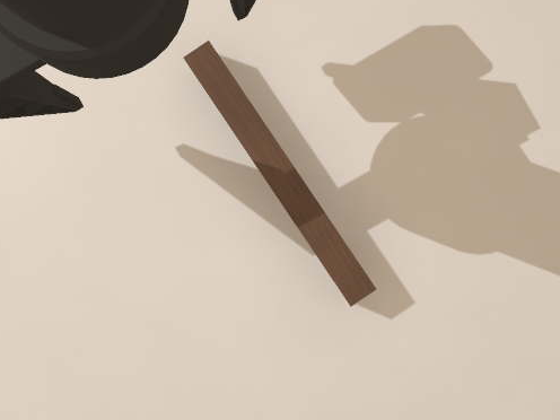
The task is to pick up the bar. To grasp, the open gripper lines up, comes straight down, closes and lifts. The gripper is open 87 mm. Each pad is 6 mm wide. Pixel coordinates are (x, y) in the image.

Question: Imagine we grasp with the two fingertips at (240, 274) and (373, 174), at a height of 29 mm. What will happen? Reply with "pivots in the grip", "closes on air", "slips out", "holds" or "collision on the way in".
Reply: closes on air
